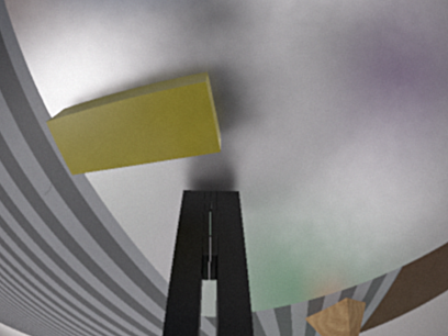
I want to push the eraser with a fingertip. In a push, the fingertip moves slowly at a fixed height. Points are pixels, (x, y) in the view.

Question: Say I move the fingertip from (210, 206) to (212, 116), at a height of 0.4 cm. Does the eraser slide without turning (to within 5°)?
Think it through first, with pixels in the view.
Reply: In the view, it goes mostly up.
The center of mass is at (130, 127).
The push's line passes right of the center of mass.
Pushing up, right of the center of mass, turns it counterclockwise.
Answer: No
